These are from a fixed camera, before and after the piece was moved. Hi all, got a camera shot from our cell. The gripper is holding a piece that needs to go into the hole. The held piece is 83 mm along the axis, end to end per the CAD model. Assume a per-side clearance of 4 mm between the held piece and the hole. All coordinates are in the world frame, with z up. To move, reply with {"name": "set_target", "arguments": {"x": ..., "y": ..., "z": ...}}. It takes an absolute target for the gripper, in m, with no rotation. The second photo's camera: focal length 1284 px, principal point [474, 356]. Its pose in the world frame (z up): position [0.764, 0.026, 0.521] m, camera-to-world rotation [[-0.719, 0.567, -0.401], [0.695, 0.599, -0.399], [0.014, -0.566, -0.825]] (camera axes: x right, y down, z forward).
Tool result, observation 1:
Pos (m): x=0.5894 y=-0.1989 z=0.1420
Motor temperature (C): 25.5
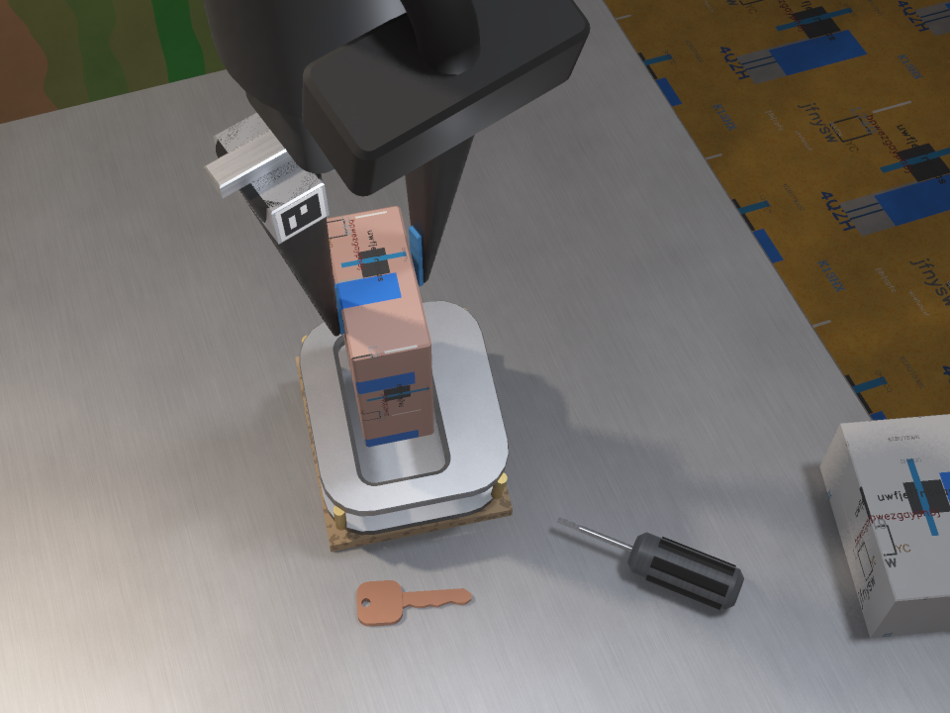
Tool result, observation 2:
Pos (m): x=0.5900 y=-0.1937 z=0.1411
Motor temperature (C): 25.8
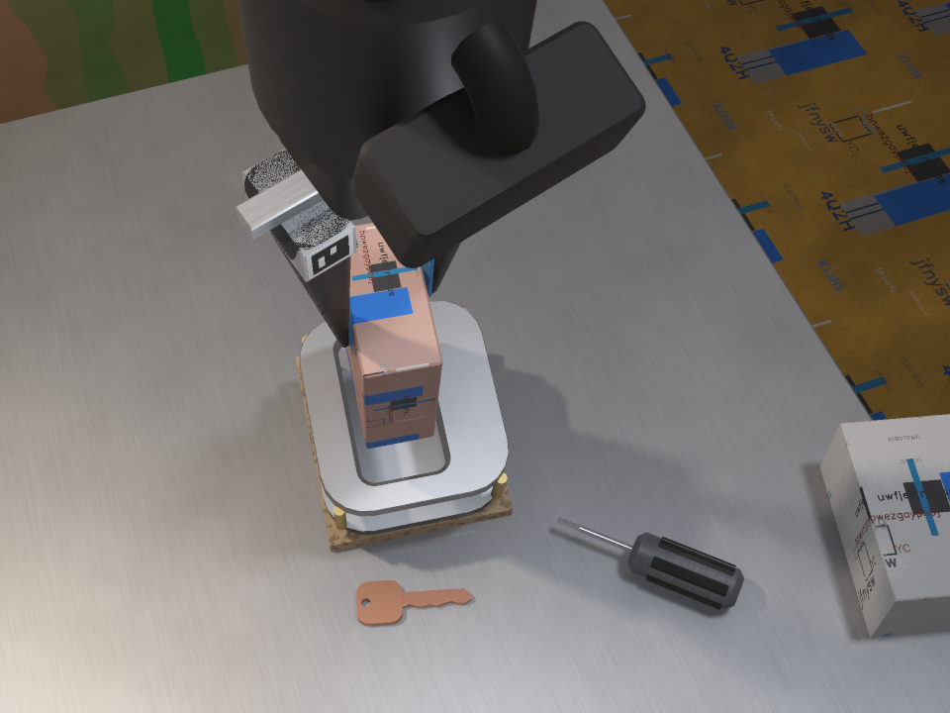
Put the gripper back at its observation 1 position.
{"name": "set_target", "arguments": {"x": 0.5894, "y": -0.1989, "z": 0.1420}}
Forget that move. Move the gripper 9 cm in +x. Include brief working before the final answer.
Now at x=0.5900 y=-0.1937 z=0.1411
Move by x=0.0900 y=0.0000 z=0.0000
x: 0.5900 + 0.0900 = 0.6800
y: -0.1937 + 0.0000 = -0.1937
z: 0.1411 + 0.0000 = 0.1411
=> {"name": "set_target", "arguments": {"x": 0.6800, "y": -0.1937, "z": 0.1411}}
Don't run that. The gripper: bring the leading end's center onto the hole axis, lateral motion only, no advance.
{"name": "set_target", "arguments": {"x": 0.5904, "y": -0.1904, "z": 0.1404}}
